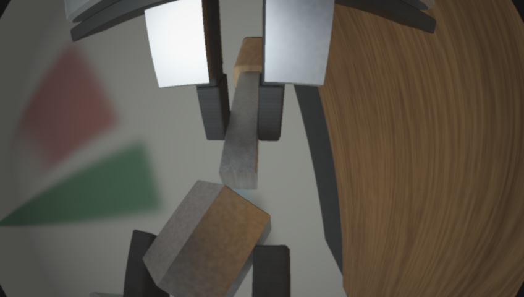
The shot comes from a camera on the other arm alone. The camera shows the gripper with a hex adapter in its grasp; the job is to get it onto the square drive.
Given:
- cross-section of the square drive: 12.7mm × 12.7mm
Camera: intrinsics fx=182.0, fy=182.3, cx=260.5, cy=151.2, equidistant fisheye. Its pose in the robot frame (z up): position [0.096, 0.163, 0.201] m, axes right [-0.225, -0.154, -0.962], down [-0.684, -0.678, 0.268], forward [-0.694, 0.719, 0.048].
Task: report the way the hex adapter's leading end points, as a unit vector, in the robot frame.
[0.01, 0.80, -0.61]
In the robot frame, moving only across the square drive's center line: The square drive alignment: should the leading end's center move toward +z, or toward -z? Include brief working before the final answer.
Move to the right ≈ 0.4 mm, along [-0.37, -0.15, -0.92]
Move further from the camera ≈ 6.1 mm, along [-0.92, 0.19, 0.34]
z: 0.4 × -0.92 + 6.1 × 0.34 = 1.7 mm
Answer: +z
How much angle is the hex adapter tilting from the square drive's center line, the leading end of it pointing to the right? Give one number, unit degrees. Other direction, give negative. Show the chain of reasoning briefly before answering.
Leading end at [235, 206]
20 mm back along its center line: [199, 263]
If it were straight, that would be at [230, 274]
The difference has a component of 32.7 px to the left
At about 3.75 px/mm, that's 32.7 / 3.75 = 8.7 mm
Its back end leans asin(8.7 / 20) = 26° that way, so its leading end points to the right
Answer: 26
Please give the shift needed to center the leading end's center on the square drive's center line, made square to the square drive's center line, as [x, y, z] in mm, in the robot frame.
[-5.8, 1.1, 1.7]
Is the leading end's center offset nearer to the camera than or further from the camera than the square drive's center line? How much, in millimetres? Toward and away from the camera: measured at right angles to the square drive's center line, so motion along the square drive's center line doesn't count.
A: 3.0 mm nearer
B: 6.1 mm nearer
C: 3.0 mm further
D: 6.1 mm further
B
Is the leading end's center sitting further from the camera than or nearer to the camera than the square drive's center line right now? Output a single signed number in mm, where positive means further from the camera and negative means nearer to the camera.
-6.1
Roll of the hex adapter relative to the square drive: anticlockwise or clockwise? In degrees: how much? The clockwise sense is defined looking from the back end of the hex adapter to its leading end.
Anticlockwise, 5°
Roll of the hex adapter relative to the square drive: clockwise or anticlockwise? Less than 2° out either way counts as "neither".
Anticlockwise
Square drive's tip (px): [239, 181]
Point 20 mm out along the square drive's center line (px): [234, 238]
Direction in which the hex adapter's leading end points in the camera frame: [0.46, -0.71, 0.54]
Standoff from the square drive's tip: 11.4 mm
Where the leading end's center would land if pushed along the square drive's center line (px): [238, 172]
